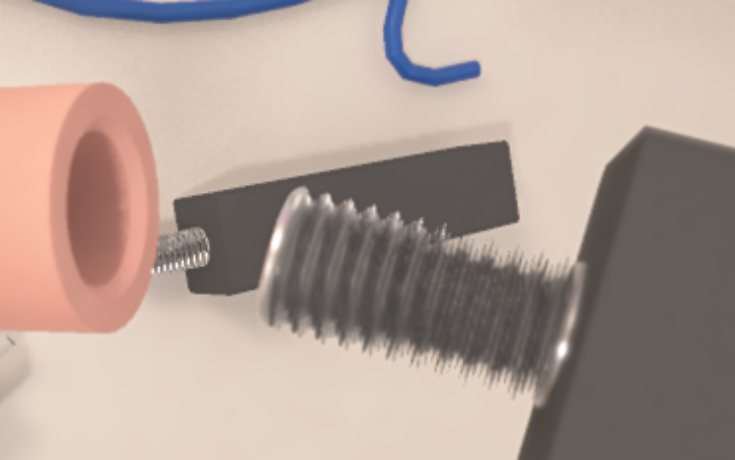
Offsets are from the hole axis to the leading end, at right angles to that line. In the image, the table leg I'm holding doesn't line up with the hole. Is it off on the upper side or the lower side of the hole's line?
lower

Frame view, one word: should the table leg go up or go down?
up

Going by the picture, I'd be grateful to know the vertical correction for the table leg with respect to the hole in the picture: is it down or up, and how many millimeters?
Up, 3 mm

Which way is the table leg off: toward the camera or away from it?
Toward the camera, 3 mm.

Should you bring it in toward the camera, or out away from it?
Out away from it

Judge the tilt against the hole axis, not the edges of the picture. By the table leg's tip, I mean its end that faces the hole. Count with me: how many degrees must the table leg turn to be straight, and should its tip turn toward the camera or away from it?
8 degrees, away from the camera.

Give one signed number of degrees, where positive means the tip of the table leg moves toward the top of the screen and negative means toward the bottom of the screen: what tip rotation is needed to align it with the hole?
-15

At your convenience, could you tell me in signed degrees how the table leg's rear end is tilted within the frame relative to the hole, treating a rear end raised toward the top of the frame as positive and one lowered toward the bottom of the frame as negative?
-15°

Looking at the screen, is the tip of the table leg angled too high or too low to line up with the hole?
Too high
